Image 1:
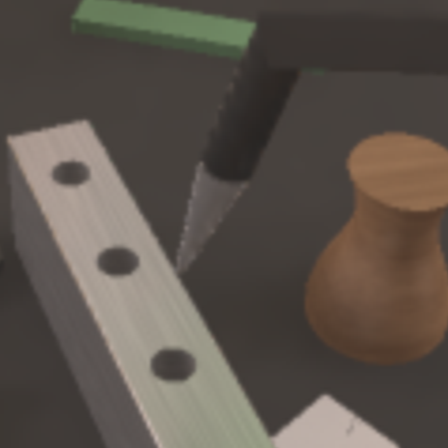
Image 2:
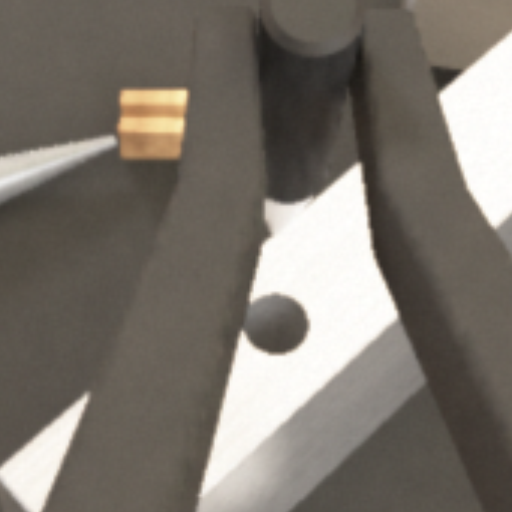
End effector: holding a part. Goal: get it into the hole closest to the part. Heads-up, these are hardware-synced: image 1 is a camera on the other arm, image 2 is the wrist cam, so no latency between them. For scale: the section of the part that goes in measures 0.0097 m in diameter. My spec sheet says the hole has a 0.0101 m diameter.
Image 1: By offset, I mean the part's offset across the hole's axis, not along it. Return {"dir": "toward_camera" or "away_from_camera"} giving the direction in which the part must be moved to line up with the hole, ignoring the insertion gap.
{"dir": "away_from_camera"}

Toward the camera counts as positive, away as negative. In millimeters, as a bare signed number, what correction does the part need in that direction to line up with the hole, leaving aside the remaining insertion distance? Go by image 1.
-0.7

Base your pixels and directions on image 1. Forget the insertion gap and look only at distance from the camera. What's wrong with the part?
Too close to the camera.

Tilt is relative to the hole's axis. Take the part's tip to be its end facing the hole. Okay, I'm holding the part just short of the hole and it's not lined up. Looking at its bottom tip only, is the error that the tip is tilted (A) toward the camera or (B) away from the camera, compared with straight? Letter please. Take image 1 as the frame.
B

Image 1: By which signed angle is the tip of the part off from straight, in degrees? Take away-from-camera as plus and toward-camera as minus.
+4°

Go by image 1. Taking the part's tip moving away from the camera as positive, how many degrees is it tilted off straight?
4°

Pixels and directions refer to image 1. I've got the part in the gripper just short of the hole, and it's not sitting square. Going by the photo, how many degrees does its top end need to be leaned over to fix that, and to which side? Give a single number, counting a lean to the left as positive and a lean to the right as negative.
14°
